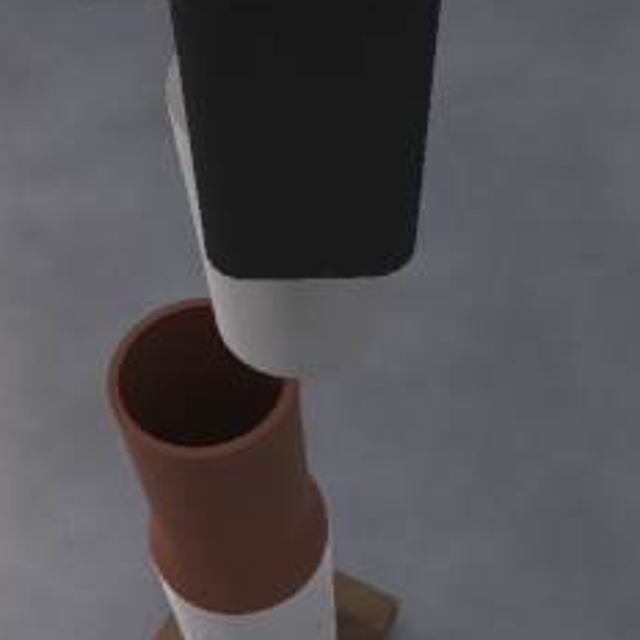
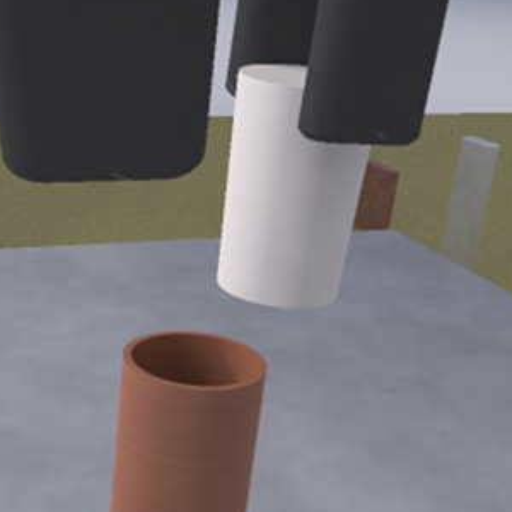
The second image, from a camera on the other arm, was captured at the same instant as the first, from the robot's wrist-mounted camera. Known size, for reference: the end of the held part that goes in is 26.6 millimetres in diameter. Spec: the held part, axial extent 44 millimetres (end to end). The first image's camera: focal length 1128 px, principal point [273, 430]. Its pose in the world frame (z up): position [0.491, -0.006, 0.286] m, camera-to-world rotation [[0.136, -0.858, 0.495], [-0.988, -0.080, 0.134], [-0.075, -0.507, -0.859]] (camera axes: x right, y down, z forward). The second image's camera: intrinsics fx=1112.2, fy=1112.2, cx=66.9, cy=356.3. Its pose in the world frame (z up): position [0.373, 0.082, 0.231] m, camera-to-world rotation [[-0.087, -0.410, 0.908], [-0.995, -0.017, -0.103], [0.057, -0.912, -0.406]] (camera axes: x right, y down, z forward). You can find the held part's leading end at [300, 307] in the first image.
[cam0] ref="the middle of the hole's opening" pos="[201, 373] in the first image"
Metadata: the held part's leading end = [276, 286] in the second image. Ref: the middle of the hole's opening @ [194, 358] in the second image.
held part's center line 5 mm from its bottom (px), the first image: [299, 286]
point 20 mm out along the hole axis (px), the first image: [184, 298]
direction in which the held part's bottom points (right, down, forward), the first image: [0.05, 0.51, 0.86]
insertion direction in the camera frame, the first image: [0.08, 0.51, 0.86]
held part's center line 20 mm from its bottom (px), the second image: [291, 195]
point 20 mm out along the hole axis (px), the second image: [204, 270]
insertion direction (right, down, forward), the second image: [-0.06, 0.91, 0.41]
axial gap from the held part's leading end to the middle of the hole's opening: 16 mm
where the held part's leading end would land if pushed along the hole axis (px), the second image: [266, 354]
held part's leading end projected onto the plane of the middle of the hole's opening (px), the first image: [305, 367]
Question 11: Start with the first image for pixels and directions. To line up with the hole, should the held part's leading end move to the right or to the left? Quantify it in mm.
17 mm left
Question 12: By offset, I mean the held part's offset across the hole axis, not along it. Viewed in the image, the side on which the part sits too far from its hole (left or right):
Right
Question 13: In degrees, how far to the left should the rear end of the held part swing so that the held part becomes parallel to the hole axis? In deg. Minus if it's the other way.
1
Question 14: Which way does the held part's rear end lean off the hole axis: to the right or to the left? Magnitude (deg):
1 degree right
